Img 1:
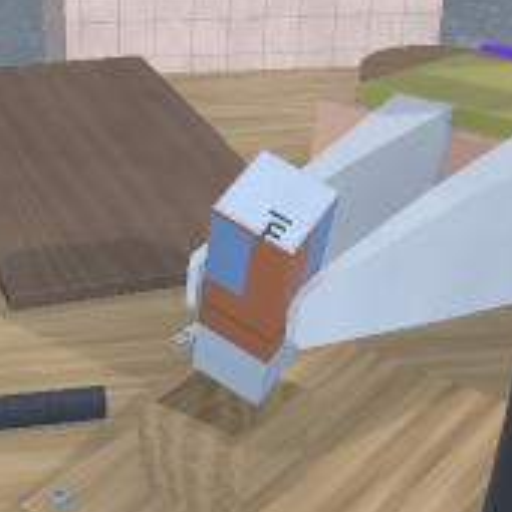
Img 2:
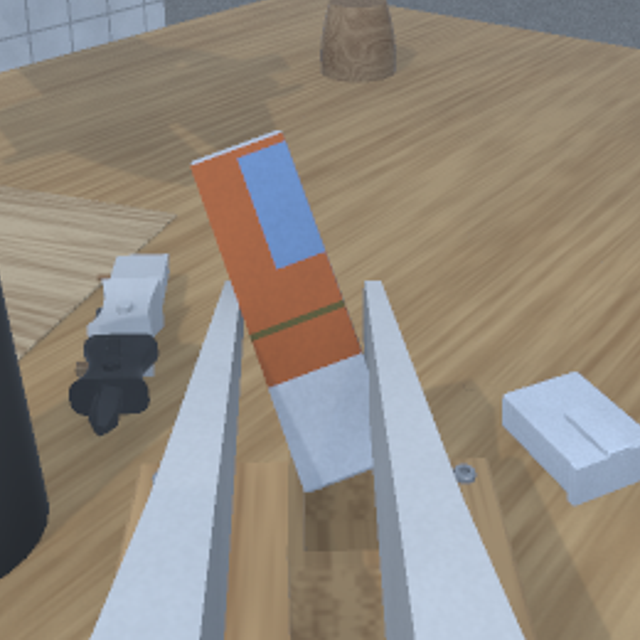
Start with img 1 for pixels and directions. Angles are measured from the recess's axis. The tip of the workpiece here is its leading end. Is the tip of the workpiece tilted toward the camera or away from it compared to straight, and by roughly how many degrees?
Away from the camera, 28.7°
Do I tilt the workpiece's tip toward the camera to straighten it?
Yes.
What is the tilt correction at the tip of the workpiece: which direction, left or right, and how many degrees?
Right, 3.9°
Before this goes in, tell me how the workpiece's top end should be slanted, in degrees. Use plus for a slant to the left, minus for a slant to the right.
+3.9°
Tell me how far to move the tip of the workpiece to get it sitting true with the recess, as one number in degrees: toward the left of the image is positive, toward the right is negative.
-3.9°
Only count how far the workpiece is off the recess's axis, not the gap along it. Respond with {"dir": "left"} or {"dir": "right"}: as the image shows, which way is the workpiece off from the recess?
{"dir": "right"}
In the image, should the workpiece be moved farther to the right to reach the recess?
No
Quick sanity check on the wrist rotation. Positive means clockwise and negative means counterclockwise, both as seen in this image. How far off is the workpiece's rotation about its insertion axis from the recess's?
-4.3°
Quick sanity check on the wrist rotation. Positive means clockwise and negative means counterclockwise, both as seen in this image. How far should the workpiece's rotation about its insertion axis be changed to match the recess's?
4.3°
